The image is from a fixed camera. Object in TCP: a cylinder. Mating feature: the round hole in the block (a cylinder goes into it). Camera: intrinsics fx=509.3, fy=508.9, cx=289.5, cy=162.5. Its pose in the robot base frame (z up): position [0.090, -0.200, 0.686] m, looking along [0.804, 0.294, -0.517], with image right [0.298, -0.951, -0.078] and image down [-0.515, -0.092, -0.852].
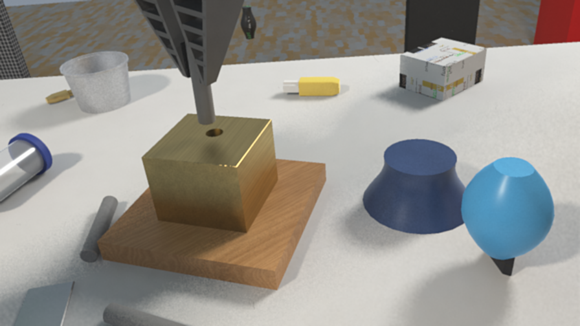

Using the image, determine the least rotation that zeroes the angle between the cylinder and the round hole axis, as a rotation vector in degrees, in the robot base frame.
[-2, 1, 0]

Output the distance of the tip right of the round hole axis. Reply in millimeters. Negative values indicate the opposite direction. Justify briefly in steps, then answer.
Tip at (207, 121), round hole at (214, 132)
Gap along the axis ≈ 8.8 mm
Pushed straight in, it lands at (209, 134)
Its miss has a component of 5.1 px left
Scale that way ≈ 1.73 px/mm
Offset = 5.1 / 1.73 = 2.9 mm
=> -2.9

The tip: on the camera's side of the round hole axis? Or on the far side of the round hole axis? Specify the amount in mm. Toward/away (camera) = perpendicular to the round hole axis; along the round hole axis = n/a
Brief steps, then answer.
Tip at (207, 121), round hole at (214, 132)
Gap along the axis ≈ 8.8 mm
Pushed straight in, it lands at (209, 134)
Its miss has a component of 1.4 px towards the camera
Scale that way ≈ 0.78 px/mm
Offset = 1.4 / 0.78 = 1.8 mm
=> camera's side, 1.8 mm

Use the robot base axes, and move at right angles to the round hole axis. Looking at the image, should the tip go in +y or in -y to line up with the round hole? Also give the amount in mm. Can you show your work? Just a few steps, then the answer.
Move right ≈ 3.0 mm, along [0.49, -0.87, 0.00]
Move away from the camera ≈ 1.8 mm, along [0.87, 0.49, 0.00]
y: 3.0 × -0.87 + 1.8 × 0.49 = -1.7 mm
=> -y, 1.7 mm

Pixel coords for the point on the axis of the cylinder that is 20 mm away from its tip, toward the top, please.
(202, 89)

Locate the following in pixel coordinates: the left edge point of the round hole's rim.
(205, 134)

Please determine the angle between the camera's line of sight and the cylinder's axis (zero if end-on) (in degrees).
62°

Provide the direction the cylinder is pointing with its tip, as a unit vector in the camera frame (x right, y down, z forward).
[0.04, 0.83, 0.55]
